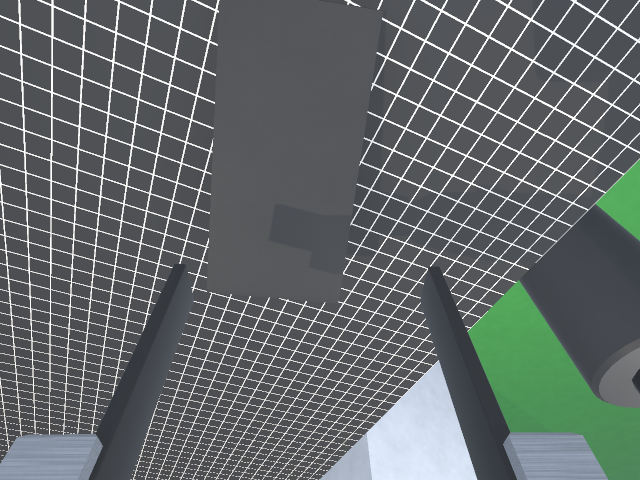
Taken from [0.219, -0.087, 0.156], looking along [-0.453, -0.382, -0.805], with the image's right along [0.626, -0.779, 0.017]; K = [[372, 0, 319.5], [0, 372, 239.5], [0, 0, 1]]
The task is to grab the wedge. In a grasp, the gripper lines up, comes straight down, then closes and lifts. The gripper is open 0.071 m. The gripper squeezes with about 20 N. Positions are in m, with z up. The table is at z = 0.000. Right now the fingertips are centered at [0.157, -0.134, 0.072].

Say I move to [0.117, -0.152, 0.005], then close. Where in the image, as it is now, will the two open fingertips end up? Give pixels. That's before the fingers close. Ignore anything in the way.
[220, 253] and [357, 255]

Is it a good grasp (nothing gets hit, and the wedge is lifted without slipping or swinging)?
No

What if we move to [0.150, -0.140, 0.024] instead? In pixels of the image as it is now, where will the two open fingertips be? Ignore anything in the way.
[225, 220] and [392, 222]

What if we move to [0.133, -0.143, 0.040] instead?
[205, 272] and [376, 273]
